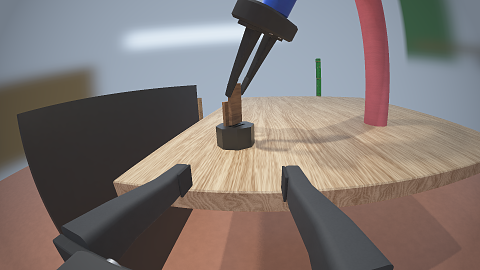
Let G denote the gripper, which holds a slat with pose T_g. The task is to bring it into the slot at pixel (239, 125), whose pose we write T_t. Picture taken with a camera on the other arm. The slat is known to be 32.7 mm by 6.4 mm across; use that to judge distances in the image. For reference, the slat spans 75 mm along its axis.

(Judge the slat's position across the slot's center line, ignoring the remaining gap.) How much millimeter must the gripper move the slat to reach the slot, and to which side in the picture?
6 mm to the right
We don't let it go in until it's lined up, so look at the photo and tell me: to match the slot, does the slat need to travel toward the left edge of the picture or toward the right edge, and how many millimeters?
Toward the right edge, 6 mm
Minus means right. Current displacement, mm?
6 mm
